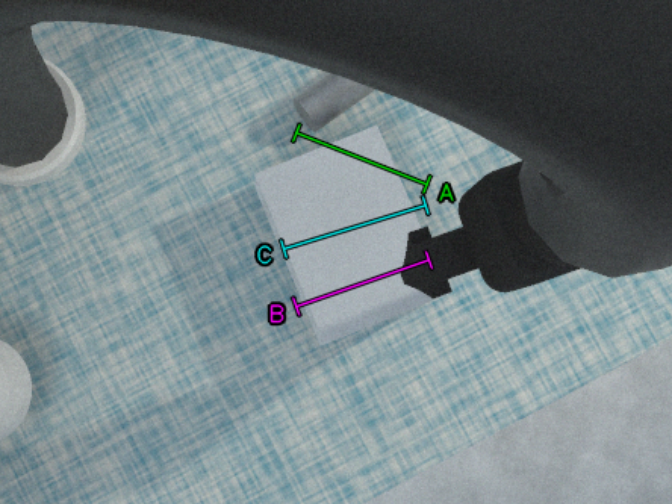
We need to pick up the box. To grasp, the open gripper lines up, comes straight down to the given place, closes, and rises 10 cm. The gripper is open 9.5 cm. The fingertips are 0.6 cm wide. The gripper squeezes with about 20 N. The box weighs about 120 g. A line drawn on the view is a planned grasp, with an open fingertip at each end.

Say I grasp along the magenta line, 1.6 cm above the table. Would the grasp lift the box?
Yes
